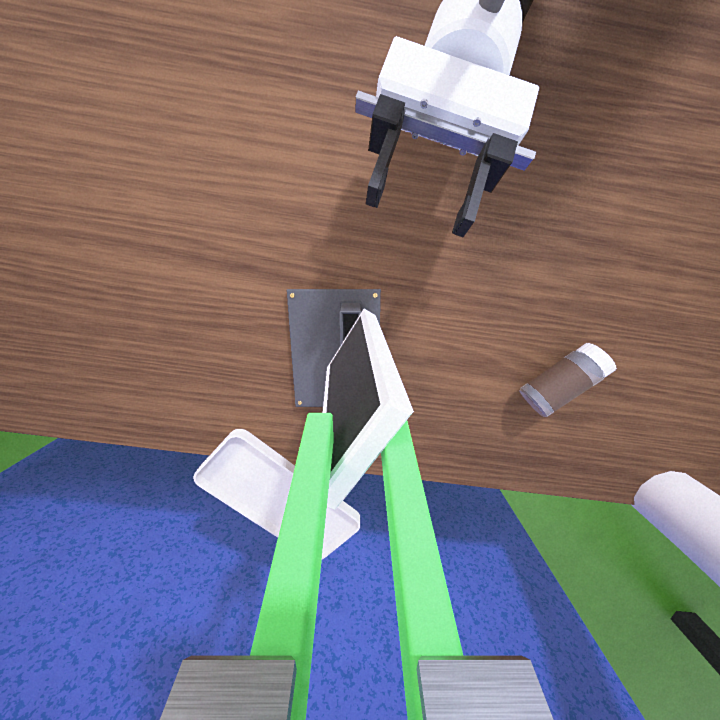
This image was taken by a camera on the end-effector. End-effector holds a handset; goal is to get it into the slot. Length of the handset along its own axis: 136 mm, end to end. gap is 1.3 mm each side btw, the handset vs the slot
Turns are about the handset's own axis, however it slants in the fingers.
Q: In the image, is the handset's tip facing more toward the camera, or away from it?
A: Away
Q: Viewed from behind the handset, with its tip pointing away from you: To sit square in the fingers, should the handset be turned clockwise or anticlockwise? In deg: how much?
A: Anticlockwise, 31°
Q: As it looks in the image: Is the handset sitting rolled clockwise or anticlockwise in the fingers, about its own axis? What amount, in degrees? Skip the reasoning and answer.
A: Clockwise, 31°
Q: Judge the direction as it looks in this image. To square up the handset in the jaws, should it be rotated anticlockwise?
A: Yes
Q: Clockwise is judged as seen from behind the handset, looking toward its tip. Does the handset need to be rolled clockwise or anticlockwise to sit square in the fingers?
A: Anticlockwise
